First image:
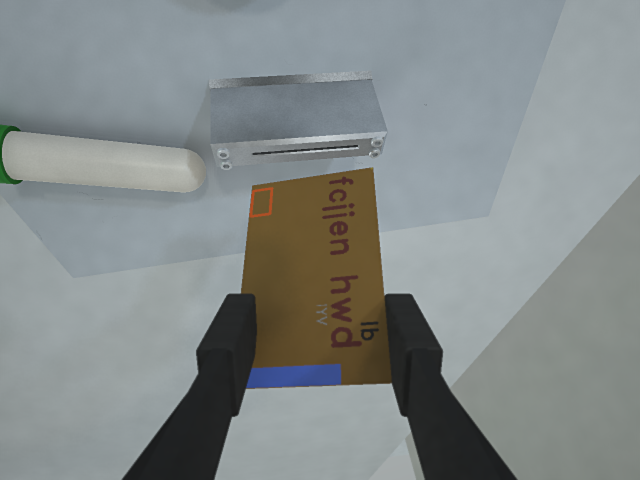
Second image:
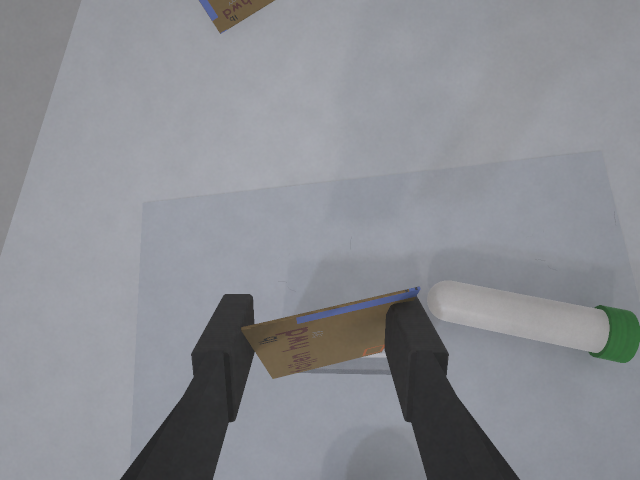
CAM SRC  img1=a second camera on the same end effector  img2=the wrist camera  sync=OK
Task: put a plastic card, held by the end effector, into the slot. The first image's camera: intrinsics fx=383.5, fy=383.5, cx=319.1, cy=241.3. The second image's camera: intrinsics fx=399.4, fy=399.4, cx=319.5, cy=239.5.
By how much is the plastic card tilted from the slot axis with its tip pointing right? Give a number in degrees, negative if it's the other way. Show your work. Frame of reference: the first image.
Tip at (310,176)
50 mm back along its center line: (309,283)
If it were straight, that would be at (328,281)
The difference has a component of 18.8 px left
At about 2.7 px/mm, that's 18.8 / 2.7 = 7.0 mm
Its rear end leans asin(7.0 / 50) = 8° that way, so its tip points right
Final answer: +8

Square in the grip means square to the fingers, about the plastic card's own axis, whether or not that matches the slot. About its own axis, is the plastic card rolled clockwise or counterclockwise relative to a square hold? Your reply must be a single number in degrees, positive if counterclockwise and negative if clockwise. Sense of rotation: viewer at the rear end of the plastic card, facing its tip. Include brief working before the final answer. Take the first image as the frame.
Across its tip, its midline runs from (255,185) to (369,167)
Square in the fingers, that would run from (251,176) to (369,176)
So it's rolled about 13° counterclockwise
Final answer: +13

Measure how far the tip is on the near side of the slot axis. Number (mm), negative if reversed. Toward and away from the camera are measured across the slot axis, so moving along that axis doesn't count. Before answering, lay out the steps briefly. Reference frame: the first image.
The first image: tip at (310,176), slot at (306,150)
The second image: tip at (327,364), slot at (332,342)
Let g be the gap along the axis, d the offset away from the first image's camera, and s the offset to the right in the first image
s ≈ 0.2 mm
In the first image it looks 11.2 mm out along the axis: 0.73 g + 0.68 d = 11.2
In the second image it looks -8.3 mm out along the axis: 0.25 g + 0.91 d + 0.34 s = -8.3
Solving: g = 32.1 mm, d = -18.0 mm
Final answer: +18.0

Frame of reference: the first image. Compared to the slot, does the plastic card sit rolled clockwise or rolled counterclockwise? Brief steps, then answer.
Across its tip, its midline runs from (255,185) to (369,167)
Matched to the slot, that would run from (251,175) to (369,178)
So it's rolled about 16° counterclockwise
Final answer: Counterclockwise
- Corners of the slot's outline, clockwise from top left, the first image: (253,153), (357,145), (356,148), (254,156)
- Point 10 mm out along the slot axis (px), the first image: (308,165)
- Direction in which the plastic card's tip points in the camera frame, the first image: [0.00, -0.87, 0.49]
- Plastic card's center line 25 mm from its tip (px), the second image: (328,353)
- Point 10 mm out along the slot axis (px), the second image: (330,338)
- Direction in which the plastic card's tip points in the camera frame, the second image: [0.00, 0.47, 0.88]
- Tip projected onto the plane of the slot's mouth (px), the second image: (334,375)
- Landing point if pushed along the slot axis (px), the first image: (302,124)

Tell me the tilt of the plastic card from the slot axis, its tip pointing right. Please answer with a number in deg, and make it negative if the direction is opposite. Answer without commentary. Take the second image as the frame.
-8

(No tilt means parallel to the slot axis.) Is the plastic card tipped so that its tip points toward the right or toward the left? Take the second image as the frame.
Its tip points toward the left.

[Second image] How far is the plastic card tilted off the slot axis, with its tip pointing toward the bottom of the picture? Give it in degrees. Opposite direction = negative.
+1

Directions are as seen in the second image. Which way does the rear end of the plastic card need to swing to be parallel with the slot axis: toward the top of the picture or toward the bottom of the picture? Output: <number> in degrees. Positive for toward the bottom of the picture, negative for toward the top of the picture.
+1
